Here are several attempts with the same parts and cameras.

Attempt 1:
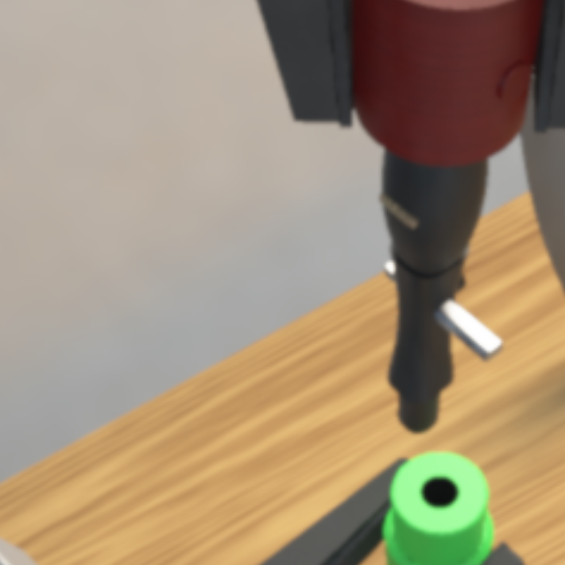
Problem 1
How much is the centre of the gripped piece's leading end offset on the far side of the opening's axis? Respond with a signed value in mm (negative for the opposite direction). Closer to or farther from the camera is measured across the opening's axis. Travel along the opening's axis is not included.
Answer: -2.0
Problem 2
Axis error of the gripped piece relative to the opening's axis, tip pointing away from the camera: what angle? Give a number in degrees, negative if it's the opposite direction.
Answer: 0.0

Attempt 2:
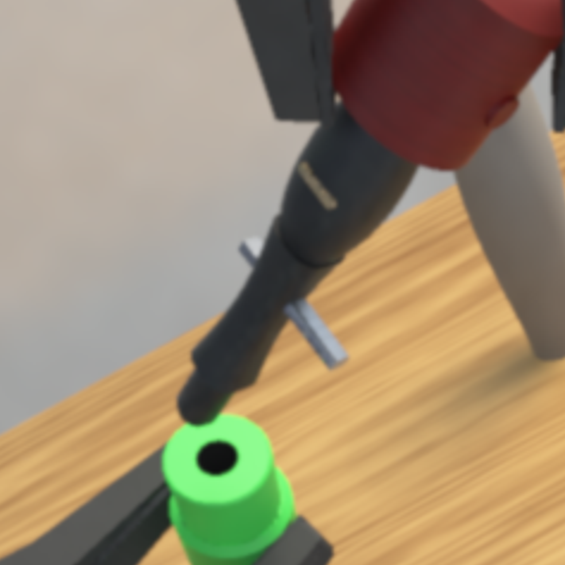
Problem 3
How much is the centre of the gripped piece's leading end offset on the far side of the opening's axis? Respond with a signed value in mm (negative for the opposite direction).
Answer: -1.4

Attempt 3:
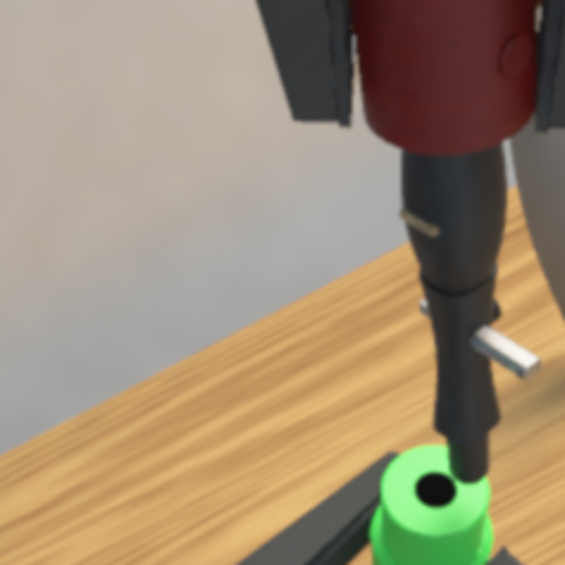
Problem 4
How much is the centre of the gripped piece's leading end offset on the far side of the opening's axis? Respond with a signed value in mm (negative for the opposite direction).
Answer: -0.8
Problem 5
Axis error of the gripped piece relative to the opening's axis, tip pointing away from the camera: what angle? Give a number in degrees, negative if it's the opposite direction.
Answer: -9.0

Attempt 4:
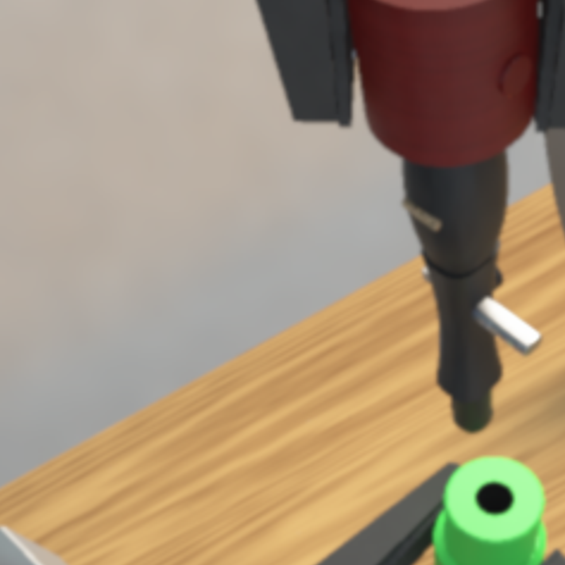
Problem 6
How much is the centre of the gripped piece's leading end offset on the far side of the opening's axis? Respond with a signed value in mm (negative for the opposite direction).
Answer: 1.1

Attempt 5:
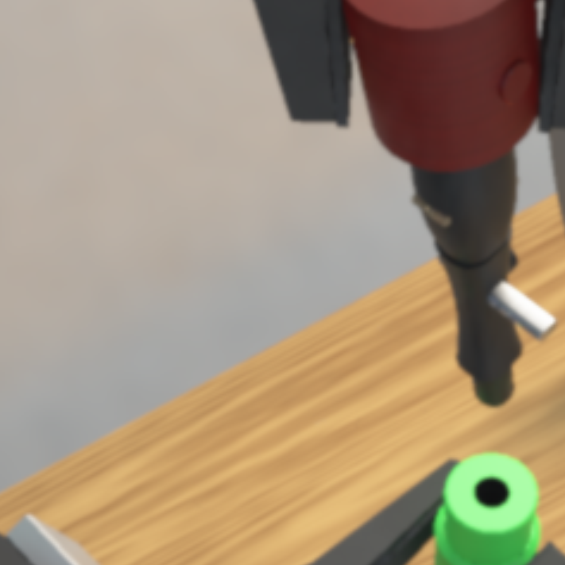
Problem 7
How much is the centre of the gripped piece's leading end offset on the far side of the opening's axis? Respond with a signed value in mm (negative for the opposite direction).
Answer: -1.4
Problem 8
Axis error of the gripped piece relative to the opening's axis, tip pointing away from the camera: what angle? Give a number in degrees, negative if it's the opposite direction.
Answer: 5.5

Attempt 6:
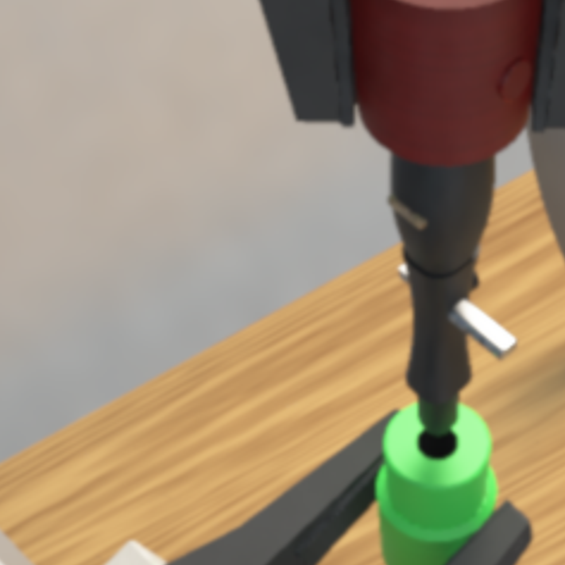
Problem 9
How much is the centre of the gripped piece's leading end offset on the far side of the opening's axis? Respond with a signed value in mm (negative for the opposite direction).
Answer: 0.0
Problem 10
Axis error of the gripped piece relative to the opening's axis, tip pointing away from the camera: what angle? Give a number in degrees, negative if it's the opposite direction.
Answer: 0.0

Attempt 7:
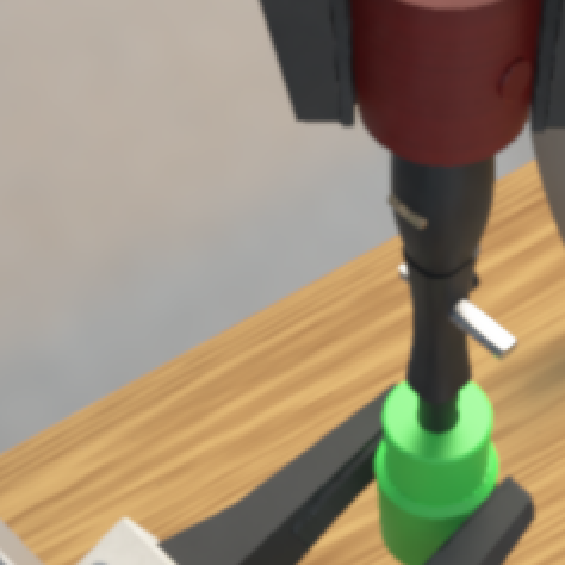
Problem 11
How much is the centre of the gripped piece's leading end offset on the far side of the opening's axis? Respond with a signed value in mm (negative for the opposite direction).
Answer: -1.2
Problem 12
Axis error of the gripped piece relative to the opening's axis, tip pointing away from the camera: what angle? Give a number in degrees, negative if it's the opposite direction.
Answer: 0.0

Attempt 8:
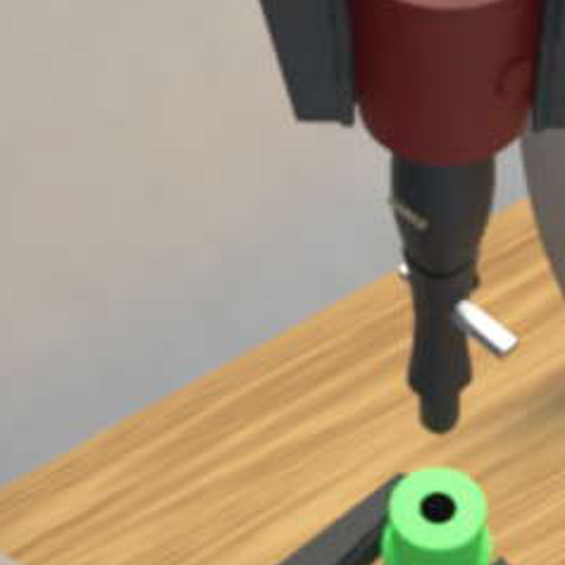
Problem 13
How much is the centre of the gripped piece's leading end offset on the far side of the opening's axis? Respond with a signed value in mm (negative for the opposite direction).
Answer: 0.0
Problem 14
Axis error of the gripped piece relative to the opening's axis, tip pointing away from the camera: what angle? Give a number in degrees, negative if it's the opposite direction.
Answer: 0.0
